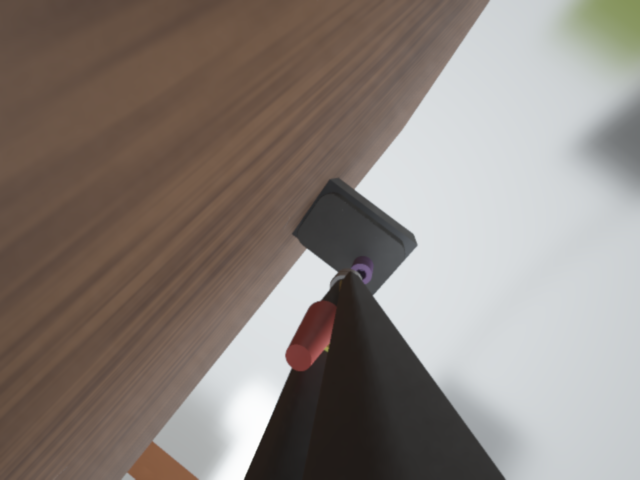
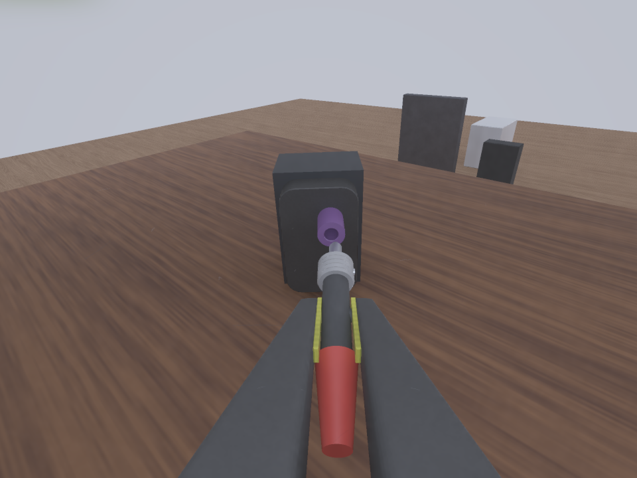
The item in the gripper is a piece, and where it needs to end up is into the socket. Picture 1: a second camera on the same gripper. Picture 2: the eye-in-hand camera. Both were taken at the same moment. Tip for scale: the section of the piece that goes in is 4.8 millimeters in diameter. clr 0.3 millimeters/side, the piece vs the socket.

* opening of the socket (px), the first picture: (360, 274)
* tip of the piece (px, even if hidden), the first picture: (353, 274)
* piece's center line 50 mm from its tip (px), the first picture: (325, 317)
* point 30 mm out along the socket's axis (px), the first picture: (352, 301)
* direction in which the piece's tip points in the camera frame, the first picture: [0.28, -0.15, 0.95]
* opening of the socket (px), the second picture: (331, 234)
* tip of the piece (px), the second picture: (335, 244)
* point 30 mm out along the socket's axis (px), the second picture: (334, 282)
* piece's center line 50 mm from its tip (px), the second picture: (336, 356)
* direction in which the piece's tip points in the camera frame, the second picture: [0.03, -0.59, 0.81]
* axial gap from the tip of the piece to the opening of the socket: 2.6 mm
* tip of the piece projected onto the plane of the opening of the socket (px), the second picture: (335, 241)
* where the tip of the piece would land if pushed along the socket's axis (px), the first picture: (353, 273)
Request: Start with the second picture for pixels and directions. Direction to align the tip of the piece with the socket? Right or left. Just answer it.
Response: left
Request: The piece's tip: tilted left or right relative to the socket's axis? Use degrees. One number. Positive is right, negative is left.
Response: +2
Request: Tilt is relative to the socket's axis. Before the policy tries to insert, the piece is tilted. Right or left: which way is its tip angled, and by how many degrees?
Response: Right, 2 degrees
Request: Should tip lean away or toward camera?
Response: away
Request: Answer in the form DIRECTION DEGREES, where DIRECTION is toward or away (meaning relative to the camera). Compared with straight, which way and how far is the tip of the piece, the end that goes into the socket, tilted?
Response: toward 5
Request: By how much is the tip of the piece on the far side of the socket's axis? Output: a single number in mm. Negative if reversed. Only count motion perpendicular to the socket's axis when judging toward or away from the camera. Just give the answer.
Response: +3.0
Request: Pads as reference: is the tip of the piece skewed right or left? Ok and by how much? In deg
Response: 0 degrees
